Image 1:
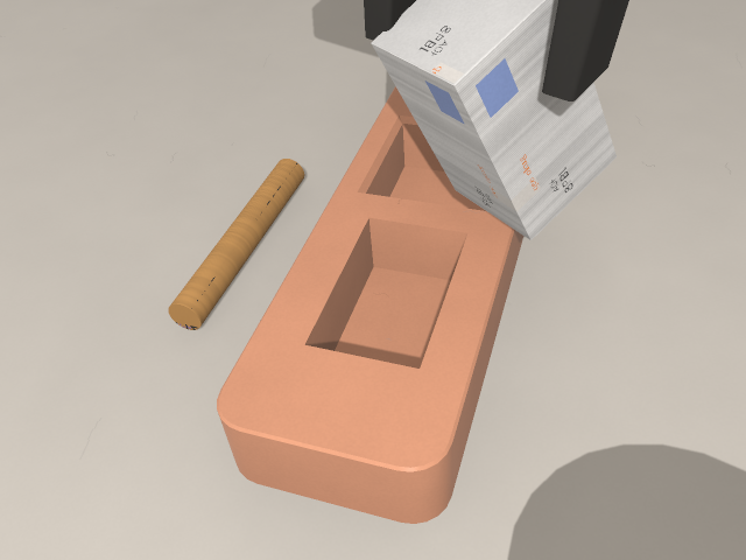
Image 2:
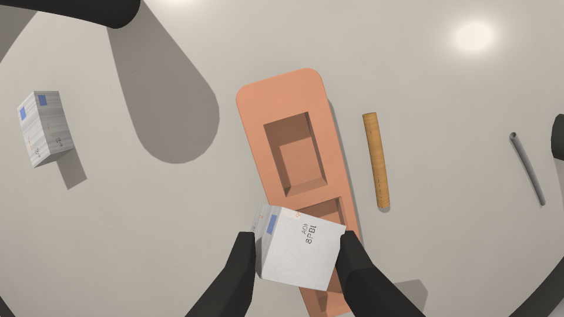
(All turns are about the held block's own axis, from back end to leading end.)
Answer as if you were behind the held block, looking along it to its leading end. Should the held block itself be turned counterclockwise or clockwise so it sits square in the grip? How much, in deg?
counterclockwise, 17.7 degrees
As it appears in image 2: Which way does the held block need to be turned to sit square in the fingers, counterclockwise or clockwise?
counterclockwise
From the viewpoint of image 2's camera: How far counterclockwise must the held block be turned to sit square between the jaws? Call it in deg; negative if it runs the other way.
17.7
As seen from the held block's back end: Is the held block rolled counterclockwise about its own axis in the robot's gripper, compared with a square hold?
no
